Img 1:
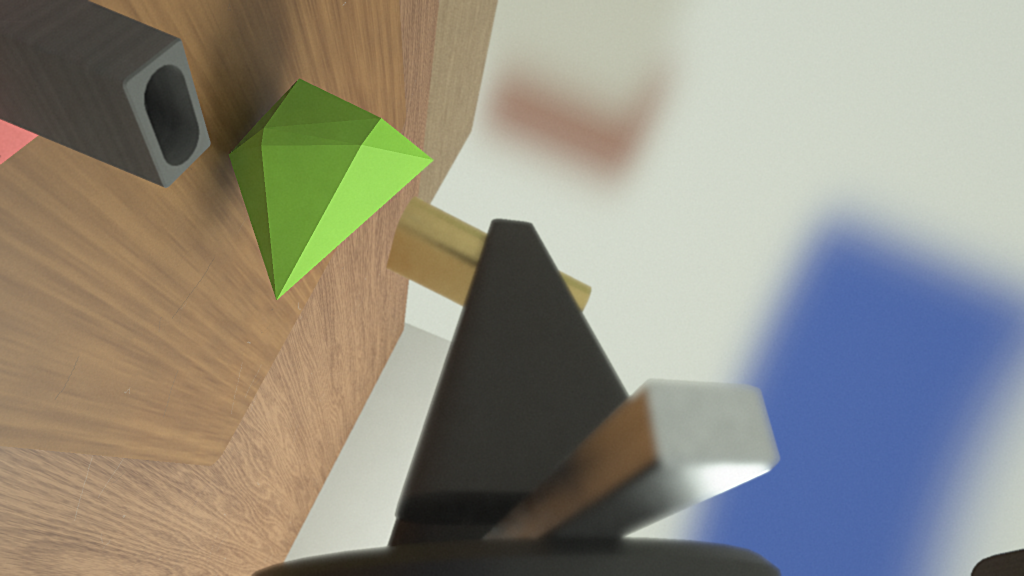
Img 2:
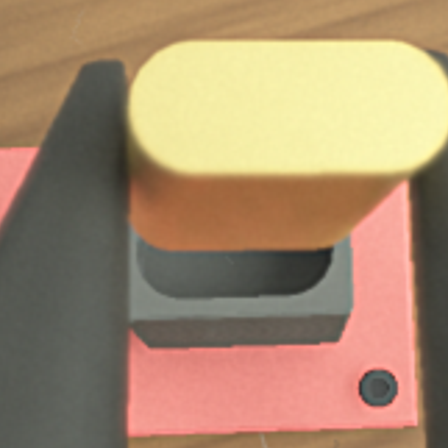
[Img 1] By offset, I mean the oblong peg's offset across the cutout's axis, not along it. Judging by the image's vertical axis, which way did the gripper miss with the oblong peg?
Down

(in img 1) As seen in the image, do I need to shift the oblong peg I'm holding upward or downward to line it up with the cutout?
upward

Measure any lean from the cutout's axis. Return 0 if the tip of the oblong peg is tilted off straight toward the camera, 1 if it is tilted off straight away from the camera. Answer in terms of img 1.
0

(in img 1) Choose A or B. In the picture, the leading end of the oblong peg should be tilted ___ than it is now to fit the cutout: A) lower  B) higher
A

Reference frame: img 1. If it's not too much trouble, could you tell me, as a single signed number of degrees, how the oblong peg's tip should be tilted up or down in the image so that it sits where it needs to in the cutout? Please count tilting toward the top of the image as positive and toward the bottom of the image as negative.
-4°

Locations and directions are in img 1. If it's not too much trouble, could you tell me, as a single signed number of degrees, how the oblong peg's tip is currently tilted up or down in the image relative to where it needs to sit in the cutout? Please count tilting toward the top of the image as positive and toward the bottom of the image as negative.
+4°
